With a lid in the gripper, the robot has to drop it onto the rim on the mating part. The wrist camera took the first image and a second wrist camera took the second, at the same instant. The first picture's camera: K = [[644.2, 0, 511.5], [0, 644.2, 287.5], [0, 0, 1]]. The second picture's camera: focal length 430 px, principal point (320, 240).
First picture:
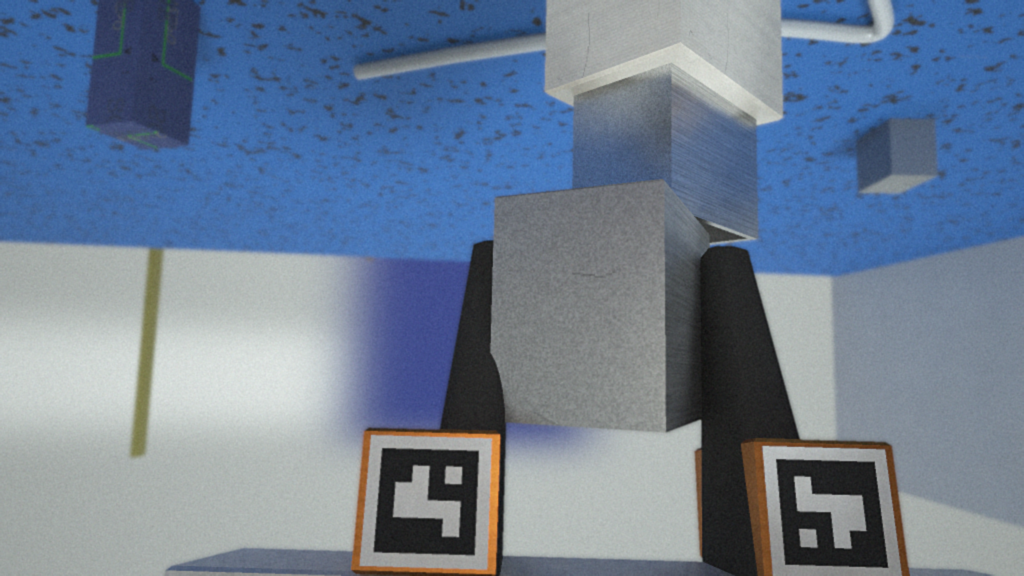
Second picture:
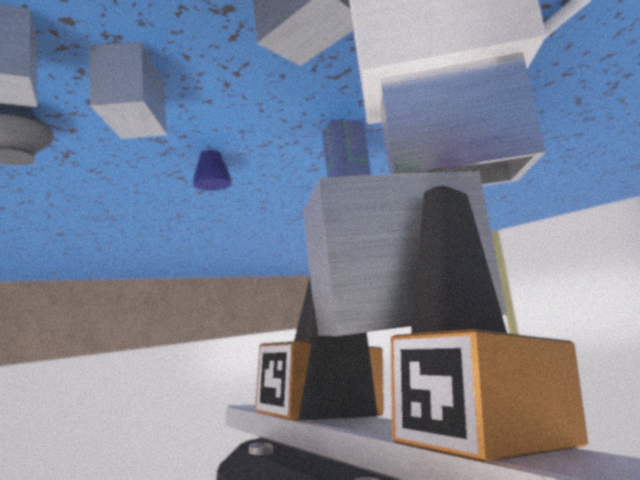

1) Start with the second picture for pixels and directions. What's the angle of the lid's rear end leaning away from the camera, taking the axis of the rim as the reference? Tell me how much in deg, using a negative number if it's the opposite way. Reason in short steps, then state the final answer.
If it were straight, the lid would be seen about 74° from end-on
It's seen about 74° from end-on
Its rear end leans 74 - 74 = 0°
Answer: 0
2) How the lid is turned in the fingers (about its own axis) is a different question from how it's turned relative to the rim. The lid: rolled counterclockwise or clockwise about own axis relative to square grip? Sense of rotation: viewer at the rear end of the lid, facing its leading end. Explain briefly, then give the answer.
Across its leading end, its midline runs from (309, 195) to (453, 187)
Square in the fingers, that would run from (323, 184) to (433, 197)
So it's rolled about 25° counterclockwise
Answer: Counterclockwise
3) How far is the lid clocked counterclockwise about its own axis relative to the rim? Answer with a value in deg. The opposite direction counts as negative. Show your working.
Across its leading end, its midline runs from (309, 195) to (453, 187)
Matched to the rim, that would run from (310, 202) to (461, 179)
So it's rolled about 18° clockwise
Answer: -18
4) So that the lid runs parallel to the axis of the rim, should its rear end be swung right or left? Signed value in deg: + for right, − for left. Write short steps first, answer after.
Leading end at (384, 191)
30 mm back along its center line: (403, 319)
If it were straight, that would be at (403, 319)
The difference has a component of 0.0 px left
At about 4.51 px/mm, that's 0.0 / 4.51 = 0.0 mm
Its rear end leans asin(0.0 / 30) = 0° that way
Answer: 0
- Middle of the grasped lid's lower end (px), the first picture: (613, 216)
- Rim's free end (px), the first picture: (668, 232)
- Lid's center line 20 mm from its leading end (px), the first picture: (612, 342)
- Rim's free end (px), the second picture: (460, 178)
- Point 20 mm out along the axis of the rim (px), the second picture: (476, 262)
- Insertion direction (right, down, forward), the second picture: [-0.11, -0.98, 0.19]
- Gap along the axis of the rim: 0.6 mm
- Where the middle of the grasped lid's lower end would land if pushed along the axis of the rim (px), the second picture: (383, 189)
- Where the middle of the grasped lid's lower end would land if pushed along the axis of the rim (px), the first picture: (613, 213)
